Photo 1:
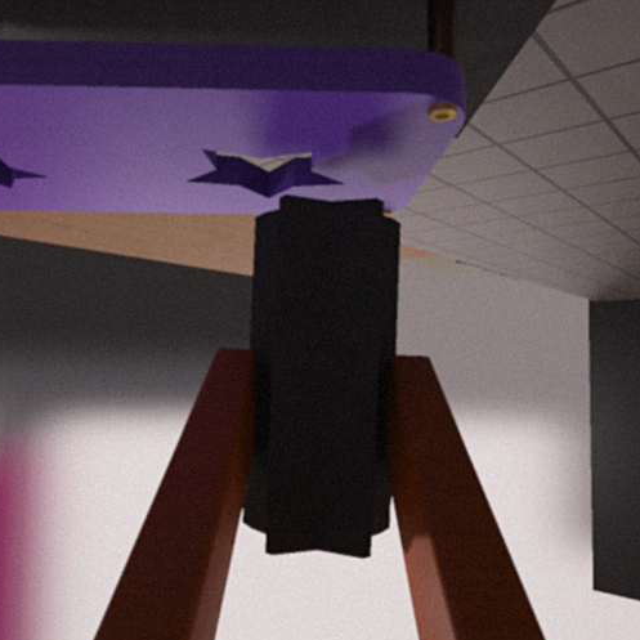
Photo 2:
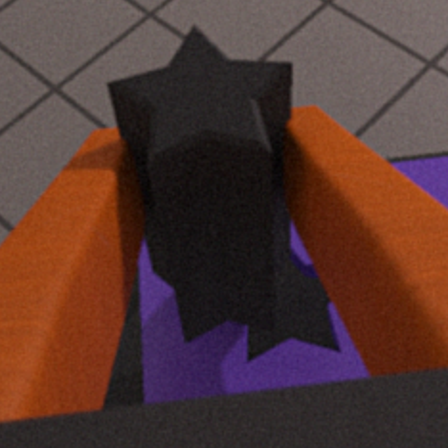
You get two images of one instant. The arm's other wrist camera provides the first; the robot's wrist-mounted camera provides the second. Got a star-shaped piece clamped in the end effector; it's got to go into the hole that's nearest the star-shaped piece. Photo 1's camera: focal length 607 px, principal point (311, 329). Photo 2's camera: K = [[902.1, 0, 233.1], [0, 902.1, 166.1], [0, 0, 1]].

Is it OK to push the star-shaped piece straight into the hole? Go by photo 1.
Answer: No. Shift the star-shaped piece 15 mm to the left and 1 mm nearer to the camera. Then push it straight in.
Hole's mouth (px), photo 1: (264, 174)
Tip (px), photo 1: (329, 210)
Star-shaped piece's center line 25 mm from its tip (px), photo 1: (325, 316)
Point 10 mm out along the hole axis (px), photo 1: (264, 217)
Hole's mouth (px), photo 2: (284, 298)
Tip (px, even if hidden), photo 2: (224, 286)
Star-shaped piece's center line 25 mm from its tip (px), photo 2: (218, 235)
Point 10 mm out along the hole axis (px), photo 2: (283, 280)
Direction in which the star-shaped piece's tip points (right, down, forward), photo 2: [0.05, 0.58, 0.81]
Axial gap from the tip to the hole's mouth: 8 mm
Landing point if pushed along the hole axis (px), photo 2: (226, 299)
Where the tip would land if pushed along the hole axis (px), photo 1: (329, 177)
